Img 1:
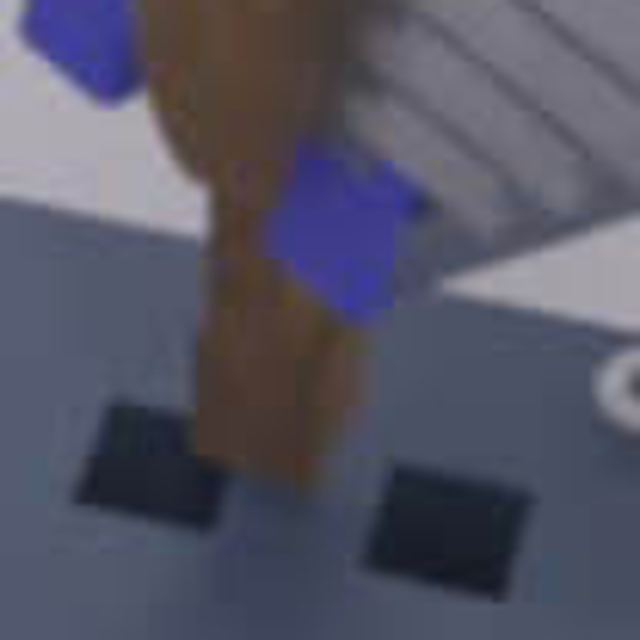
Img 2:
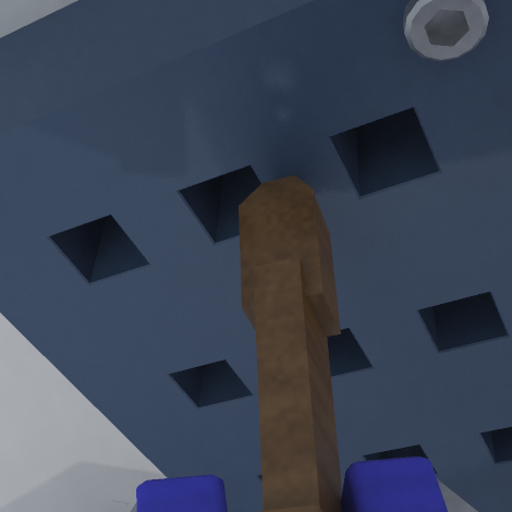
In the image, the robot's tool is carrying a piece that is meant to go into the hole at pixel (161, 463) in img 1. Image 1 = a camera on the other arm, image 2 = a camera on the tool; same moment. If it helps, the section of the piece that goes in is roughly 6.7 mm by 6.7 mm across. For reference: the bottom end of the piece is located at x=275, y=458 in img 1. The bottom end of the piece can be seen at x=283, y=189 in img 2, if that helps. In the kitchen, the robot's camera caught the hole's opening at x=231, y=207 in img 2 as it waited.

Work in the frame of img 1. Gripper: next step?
Swing the piece's rear end 10 degrees further from the camera, pivoting on its leading end. Roll it 9 degrees anticlockwise, as seen from its rear end. Move the piece 6.0 mm to the left. Then slide it straight in.

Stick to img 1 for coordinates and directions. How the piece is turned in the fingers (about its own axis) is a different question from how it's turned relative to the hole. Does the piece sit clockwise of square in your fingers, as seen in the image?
No
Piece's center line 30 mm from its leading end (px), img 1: x=288, y=116
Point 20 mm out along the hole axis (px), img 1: x=173, y=196
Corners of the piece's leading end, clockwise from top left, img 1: x=260, y=426, x=313, y=446, x=290, y=491, x=237, y=471
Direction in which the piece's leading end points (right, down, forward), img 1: [0.05, 0.44, 0.89]
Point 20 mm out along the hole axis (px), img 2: x=215, y=371
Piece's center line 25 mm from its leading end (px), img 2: x=301, y=440
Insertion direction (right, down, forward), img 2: [0.09, -0.72, 0.69]
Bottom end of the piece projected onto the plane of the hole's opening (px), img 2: x=283, y=180
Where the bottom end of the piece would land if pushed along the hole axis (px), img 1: x=274, y=473
